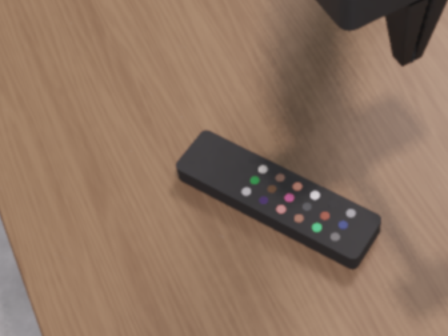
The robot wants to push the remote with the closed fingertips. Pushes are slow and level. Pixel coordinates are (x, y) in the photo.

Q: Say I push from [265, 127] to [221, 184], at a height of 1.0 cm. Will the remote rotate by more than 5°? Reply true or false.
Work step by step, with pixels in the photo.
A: In the photo, it goes mostly down.
The center of mass is at [276, 197].
The push's line passes left of the center of mass.
Pushing down, left of the center of mass, turns it counterclockwise.
Answer: true
